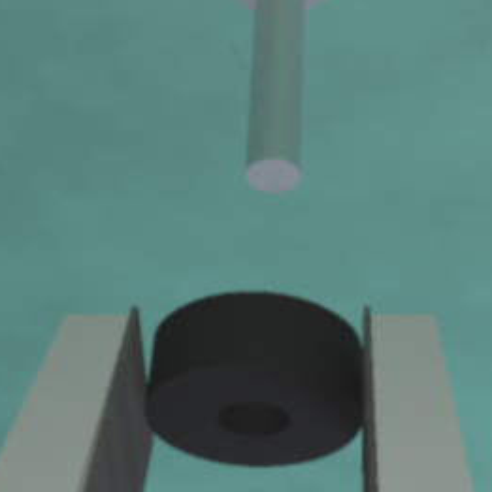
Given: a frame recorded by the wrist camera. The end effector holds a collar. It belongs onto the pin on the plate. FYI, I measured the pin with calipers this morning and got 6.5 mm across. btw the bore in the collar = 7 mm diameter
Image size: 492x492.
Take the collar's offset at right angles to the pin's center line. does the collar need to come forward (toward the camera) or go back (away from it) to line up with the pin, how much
back, 6.7 mm
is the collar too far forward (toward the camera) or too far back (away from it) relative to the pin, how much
too far forward, 6.7 mm
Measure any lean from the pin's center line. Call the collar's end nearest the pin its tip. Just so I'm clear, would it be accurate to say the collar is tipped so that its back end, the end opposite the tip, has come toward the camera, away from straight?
Yes
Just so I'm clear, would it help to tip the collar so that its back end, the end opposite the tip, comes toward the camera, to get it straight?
No
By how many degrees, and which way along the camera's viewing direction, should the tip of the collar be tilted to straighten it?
3° toward the camera
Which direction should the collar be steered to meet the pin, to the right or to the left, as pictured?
It should be steered to the right.
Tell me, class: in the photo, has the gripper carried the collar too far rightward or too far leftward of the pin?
It has carried it too far leftward.
